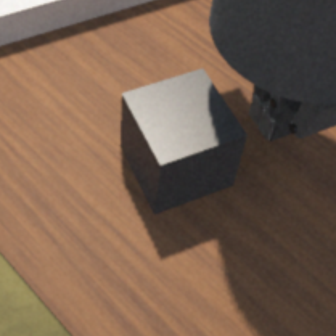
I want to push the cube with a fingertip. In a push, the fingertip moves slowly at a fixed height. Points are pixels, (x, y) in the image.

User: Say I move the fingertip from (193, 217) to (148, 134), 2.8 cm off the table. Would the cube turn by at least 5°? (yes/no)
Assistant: yes

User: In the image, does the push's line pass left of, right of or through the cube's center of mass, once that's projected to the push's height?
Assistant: Left of it

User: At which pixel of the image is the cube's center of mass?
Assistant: (179, 140)
